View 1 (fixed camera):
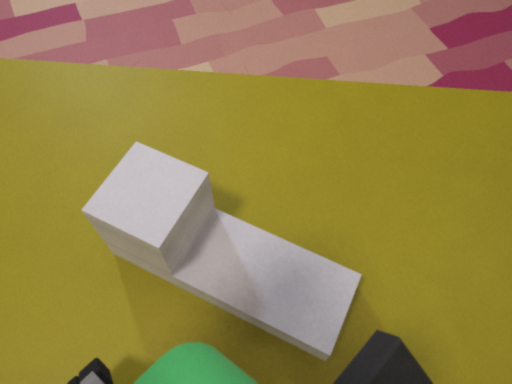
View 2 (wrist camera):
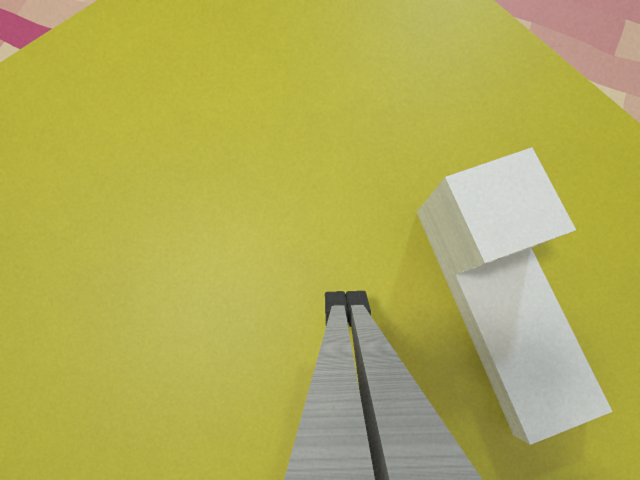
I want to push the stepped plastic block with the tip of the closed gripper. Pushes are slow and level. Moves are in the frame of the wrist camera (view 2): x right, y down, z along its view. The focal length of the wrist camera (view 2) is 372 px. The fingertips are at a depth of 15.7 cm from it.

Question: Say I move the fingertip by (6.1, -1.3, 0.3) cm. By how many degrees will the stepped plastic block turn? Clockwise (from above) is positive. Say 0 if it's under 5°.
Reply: 0
